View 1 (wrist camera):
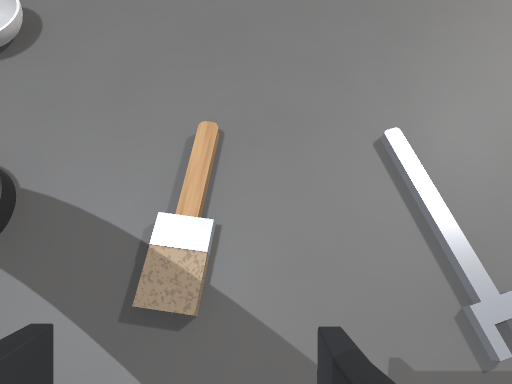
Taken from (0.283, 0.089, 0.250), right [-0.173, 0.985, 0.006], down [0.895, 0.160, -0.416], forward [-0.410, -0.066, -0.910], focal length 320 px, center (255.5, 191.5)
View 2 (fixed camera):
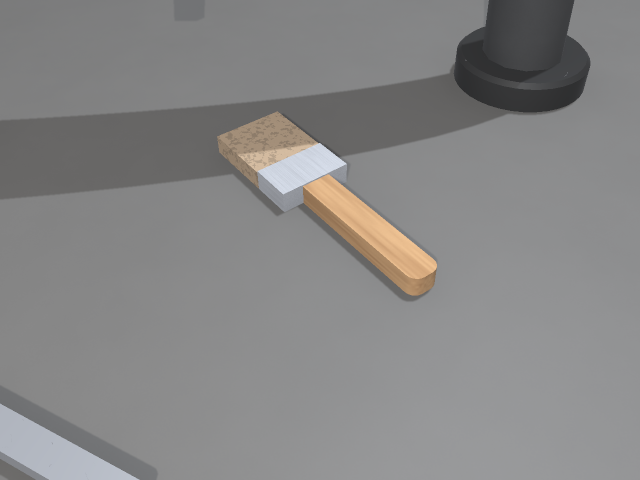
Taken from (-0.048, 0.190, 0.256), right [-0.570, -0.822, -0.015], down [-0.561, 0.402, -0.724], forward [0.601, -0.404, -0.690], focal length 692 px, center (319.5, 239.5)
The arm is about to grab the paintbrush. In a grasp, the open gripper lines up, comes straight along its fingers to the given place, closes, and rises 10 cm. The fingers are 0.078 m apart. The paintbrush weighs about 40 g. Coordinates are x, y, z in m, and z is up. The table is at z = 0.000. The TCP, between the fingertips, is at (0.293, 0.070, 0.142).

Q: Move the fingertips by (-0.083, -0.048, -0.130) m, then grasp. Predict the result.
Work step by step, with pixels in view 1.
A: Open fingertips: (135, 221) and (235, 222)
Their height above the table: 0.012 m
Way in: clear.
The fingers overlap it by 0.006 m from their tips.
Width at the pads: 0.045 m
Once gripped, the pads press on it about 10° from head-on.
Weight: about 40 g
Center of mass: (186, 223)
The pads can hold that.
Answer: It's held firmly, and lifts cleanly.
